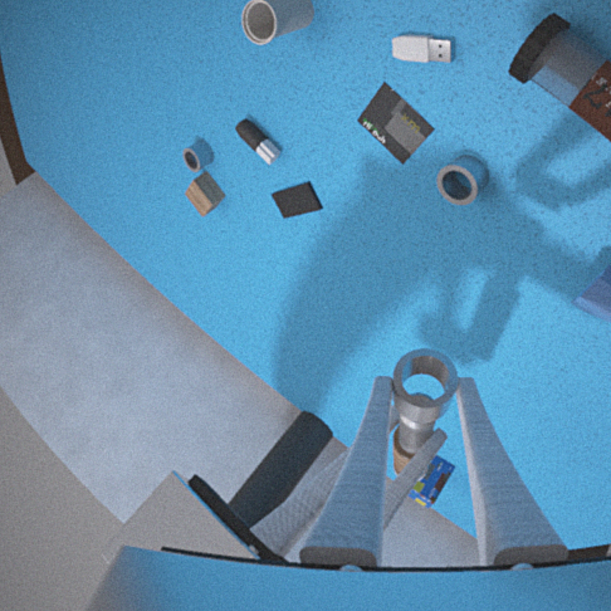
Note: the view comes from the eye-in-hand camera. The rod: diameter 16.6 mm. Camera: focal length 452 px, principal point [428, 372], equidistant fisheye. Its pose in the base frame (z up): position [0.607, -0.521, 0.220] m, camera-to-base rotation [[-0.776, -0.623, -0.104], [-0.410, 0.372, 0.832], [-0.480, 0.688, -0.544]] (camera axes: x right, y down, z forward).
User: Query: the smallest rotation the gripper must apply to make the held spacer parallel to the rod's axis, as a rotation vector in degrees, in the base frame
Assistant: [-2, -1, 0]

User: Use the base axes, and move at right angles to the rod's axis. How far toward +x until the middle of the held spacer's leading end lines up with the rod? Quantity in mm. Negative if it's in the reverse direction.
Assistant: -0.9

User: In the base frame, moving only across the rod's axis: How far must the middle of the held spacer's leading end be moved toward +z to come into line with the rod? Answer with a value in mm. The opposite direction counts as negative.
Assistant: +3.1

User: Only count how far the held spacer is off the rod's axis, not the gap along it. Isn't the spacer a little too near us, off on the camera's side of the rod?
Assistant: No

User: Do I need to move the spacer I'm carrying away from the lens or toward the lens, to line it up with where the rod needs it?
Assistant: I need to move it toward the lens.

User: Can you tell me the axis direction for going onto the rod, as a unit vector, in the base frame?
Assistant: [-0.29, 0.94, -0.20]
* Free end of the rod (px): [418, 409]
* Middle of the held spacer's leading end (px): [422, 394]
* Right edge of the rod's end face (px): [433, 411]
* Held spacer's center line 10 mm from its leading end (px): [424, 384]
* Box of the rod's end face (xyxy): [404, 395, 433, 423]
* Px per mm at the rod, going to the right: 2.4
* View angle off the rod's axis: 19°
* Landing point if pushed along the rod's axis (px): [421, 402]
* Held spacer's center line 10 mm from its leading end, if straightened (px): [423, 385]
